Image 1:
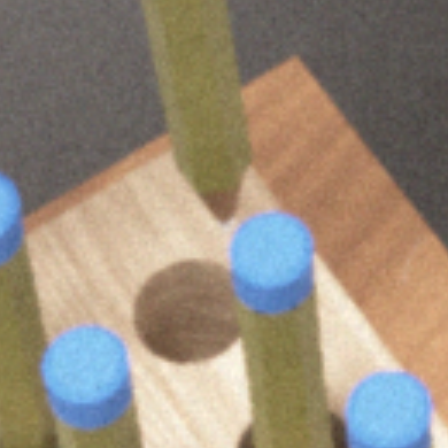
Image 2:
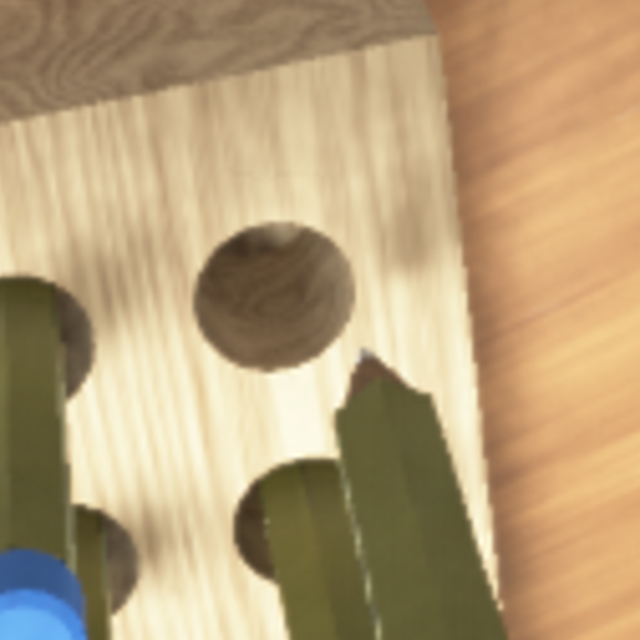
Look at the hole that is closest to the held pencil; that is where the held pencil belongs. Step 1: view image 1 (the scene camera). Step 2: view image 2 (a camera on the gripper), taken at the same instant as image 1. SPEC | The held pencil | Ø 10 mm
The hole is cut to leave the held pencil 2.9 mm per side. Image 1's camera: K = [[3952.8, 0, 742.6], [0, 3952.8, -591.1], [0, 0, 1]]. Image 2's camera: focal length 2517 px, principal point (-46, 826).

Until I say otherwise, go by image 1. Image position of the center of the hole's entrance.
(190, 311)

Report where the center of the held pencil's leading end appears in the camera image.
(227, 230)

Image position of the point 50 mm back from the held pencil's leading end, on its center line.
(187, 22)

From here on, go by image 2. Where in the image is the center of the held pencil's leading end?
(364, 352)

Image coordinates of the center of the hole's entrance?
(274, 298)

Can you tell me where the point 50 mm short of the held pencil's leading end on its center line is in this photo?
(433, 612)

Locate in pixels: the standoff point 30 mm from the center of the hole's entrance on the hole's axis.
(306, 438)

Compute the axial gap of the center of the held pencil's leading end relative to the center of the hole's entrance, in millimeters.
15 mm

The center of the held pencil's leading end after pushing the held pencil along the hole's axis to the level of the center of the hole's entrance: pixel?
(345, 285)

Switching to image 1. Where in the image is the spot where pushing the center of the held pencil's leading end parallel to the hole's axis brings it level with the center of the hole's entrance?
(234, 284)

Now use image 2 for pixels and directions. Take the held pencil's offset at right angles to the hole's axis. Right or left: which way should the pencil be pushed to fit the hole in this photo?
It should be pushed to the left.

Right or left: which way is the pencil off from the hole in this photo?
It's off to the right.

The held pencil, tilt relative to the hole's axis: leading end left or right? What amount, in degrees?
Right, 1°

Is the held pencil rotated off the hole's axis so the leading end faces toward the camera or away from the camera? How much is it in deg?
Away, 2°

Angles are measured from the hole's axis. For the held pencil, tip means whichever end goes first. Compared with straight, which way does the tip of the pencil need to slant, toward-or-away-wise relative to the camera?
Toward the camera
